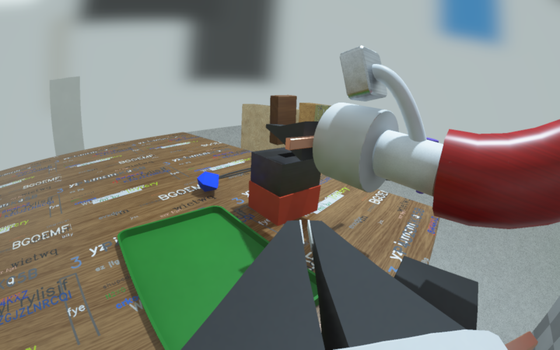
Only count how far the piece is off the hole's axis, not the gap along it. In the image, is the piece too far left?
Yes
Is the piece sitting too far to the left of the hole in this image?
Yes
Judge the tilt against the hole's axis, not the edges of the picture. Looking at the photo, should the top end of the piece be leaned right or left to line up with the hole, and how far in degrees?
Right, 2°
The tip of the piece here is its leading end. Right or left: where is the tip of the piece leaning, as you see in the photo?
right
